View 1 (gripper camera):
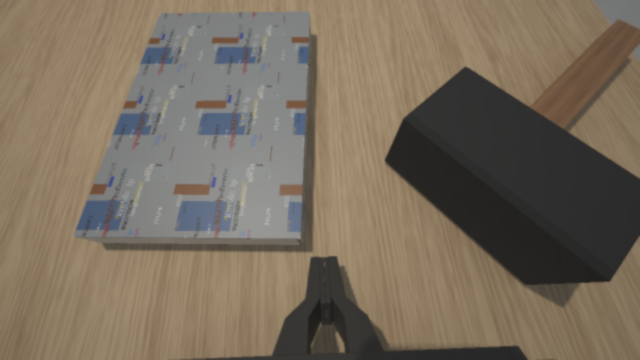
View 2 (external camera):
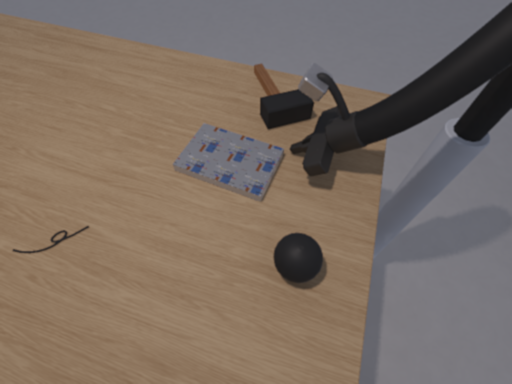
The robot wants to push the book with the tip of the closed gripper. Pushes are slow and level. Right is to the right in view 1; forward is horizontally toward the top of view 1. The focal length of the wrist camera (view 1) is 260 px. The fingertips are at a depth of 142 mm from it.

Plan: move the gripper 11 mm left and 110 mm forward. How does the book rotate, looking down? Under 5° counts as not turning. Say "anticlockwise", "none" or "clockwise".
none
